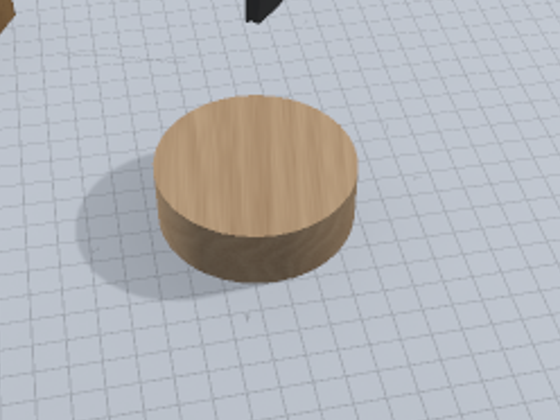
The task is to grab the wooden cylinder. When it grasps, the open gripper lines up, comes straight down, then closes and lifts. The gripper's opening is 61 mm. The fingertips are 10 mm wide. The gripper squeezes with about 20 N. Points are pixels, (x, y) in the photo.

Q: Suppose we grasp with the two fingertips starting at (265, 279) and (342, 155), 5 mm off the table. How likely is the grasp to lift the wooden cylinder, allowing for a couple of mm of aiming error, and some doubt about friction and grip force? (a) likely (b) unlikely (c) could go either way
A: c
